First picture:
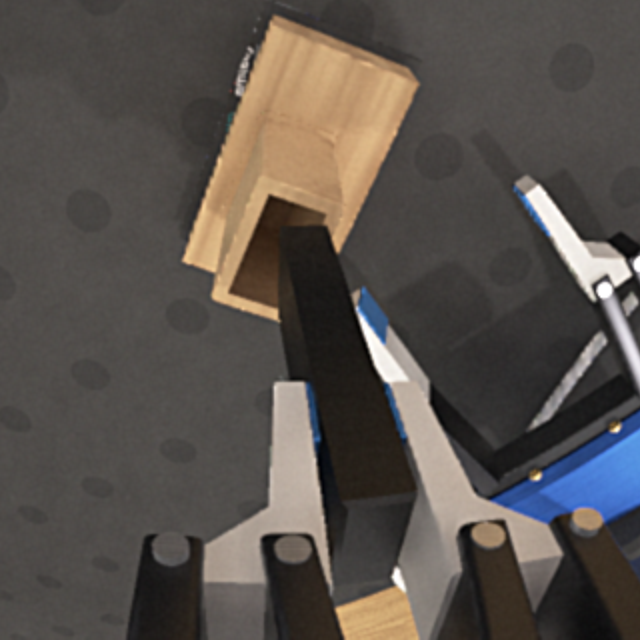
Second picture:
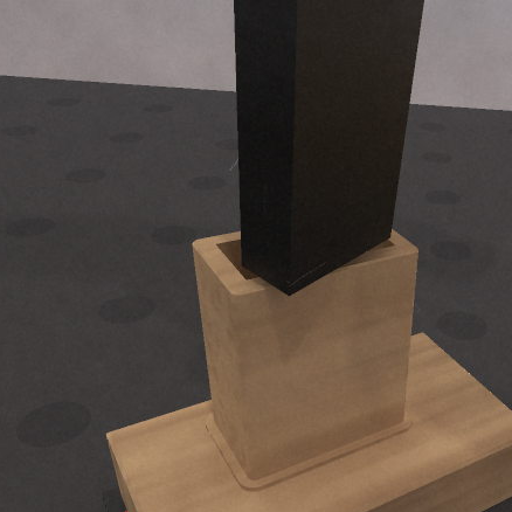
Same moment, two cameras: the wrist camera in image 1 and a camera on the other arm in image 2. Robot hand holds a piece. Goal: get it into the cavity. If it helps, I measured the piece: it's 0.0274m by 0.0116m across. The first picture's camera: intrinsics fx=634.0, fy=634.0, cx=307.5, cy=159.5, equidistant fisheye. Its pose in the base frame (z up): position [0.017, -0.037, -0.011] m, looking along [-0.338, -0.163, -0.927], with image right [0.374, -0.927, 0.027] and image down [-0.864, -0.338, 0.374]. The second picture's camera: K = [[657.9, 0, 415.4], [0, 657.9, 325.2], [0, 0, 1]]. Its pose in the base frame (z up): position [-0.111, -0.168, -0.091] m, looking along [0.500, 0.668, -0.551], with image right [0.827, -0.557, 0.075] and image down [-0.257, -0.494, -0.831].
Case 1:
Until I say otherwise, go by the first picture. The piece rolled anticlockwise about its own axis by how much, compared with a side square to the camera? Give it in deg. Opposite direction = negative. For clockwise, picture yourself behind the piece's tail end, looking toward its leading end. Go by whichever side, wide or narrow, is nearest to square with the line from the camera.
-13
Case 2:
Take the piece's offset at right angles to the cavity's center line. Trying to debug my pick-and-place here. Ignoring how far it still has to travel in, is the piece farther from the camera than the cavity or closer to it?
Farther
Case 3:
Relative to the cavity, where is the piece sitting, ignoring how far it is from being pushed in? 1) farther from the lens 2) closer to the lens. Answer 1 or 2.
1
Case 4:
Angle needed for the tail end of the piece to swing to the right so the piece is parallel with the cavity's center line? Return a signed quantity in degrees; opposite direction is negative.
-7
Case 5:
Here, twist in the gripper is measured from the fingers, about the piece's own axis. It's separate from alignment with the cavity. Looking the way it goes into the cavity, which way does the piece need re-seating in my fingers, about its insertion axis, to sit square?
Clockwise
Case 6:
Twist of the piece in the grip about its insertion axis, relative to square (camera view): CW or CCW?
CCW
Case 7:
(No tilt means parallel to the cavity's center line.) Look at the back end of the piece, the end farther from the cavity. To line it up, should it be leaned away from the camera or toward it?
Toward it
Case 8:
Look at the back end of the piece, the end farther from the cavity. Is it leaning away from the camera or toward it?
Away
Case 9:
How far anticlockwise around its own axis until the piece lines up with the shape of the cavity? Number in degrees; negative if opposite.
-20
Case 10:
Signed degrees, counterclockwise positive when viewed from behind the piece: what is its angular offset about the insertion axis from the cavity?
+20
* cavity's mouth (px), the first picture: [275, 255]
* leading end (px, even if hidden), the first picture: [300, 269]
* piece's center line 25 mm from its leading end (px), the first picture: [316, 333]
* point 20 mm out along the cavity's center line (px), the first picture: [274, 300]
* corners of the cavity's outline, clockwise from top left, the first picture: [268, 193], [327, 214], [282, 310], [227, 293]
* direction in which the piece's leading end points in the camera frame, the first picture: [-0.15, -0.42, 0.90]
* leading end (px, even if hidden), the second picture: [320, 255]
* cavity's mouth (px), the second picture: [307, 244]
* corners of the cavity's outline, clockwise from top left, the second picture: [215, 244], [357, 215], [395, 245], [246, 280]
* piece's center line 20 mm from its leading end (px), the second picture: [326, 156]
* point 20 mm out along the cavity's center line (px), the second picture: [305, 144]
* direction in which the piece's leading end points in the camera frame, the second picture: [-0.14, 0.76, 0.64]
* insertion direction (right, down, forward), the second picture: [-0.07, 0.83, 0.55]
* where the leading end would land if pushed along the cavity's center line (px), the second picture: [320, 261]
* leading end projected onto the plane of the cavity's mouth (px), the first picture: [300, 267]
